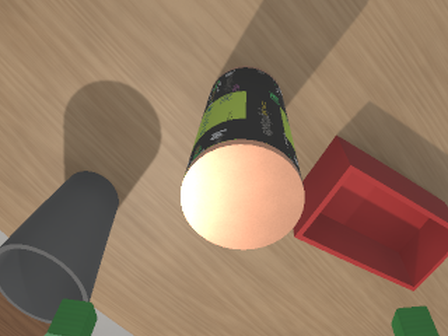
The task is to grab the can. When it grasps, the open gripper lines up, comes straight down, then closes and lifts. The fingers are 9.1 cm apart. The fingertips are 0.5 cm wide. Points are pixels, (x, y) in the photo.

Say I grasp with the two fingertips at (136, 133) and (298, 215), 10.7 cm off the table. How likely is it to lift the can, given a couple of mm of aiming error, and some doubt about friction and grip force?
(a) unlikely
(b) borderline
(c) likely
b
